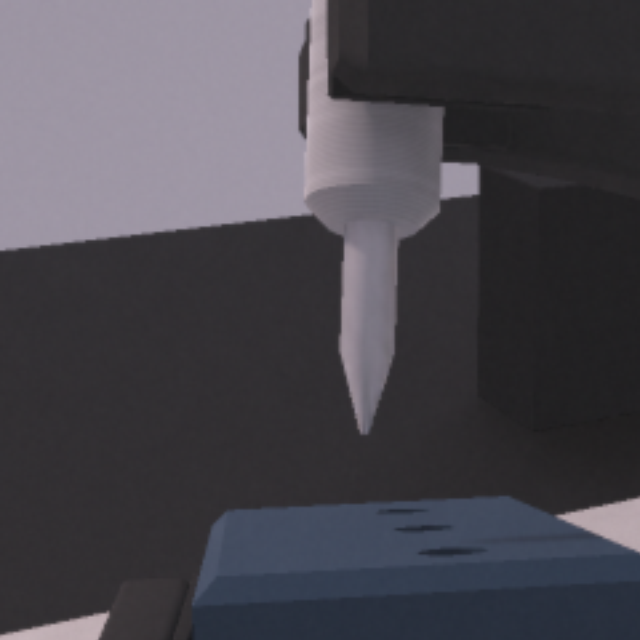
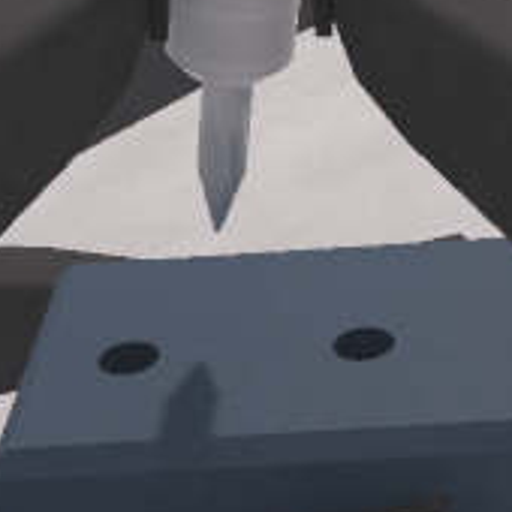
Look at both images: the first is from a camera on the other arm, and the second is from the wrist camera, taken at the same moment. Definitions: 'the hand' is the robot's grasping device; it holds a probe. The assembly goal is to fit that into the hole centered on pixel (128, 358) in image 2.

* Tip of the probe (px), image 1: x=364, y=433
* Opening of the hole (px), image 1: x=452, y=551
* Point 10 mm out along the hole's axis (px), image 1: x=447, y=435
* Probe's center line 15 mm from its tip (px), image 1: x=370, y=269
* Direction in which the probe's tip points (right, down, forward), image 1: [-0.03, 1.00, -0.04]
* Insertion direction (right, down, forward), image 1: [0.04, 0.99, 0.15]
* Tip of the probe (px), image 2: x=217, y=229
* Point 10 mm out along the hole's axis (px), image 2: x=115, y=269
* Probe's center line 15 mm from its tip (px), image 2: x=226, y=100
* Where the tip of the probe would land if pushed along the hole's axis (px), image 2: x=228, y=318
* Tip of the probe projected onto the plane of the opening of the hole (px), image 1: x=370, y=545

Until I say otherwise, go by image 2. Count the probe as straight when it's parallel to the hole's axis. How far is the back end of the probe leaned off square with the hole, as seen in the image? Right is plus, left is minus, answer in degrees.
9°

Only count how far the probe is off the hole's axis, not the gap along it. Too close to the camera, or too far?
Too far.

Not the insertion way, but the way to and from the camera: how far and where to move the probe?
4.6 mm closer to the camera

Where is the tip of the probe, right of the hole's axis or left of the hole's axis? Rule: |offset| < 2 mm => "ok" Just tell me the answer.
Right

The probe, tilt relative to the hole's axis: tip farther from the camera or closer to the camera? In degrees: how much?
8° farther
